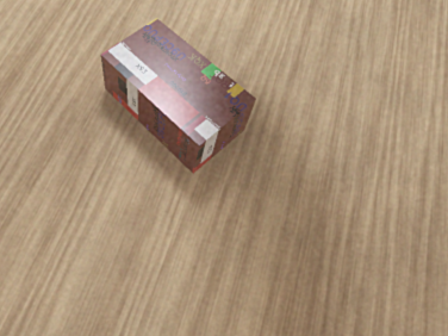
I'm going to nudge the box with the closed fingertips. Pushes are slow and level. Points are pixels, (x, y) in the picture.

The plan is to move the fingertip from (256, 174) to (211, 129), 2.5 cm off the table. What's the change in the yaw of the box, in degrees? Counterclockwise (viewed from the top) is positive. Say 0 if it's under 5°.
0
